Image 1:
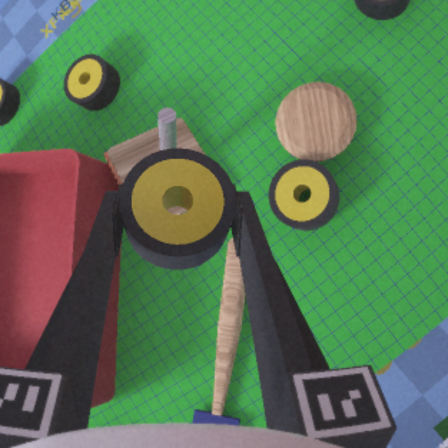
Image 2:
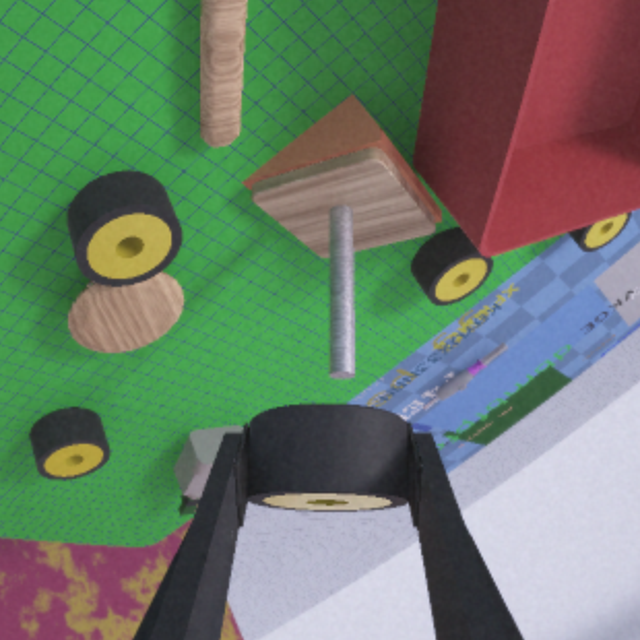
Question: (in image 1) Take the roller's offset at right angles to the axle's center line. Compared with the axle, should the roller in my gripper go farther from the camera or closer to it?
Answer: It should go farther from the camera.
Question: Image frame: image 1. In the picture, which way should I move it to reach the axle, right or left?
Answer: left
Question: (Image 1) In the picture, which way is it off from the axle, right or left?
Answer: right
